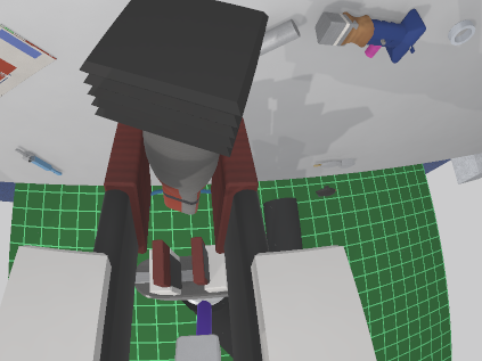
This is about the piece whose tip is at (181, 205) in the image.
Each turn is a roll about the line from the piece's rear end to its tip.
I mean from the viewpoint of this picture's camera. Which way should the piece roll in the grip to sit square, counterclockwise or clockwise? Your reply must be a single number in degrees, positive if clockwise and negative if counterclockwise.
-20
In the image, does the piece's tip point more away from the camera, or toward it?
away
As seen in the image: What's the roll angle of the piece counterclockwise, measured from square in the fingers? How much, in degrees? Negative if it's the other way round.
-20
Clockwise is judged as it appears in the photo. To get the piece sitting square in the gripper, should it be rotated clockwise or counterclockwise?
counterclockwise
